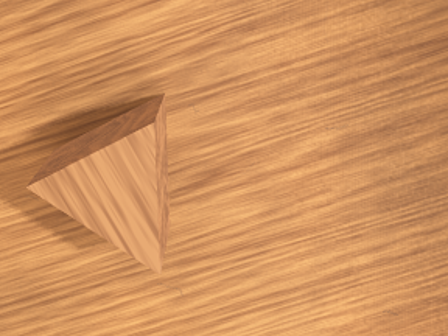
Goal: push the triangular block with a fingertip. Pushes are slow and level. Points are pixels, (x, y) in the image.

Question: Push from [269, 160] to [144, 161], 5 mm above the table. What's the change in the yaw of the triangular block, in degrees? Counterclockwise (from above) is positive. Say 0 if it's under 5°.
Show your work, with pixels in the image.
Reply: In the image, it goes mostly left.
The center of mass is at [122, 175]. Projected to the push's height, it's at [128, 161].
The push's line passes through the center of mass.
Pushing left, through the center of mass, slides it with almost no turn.
Answer: 0
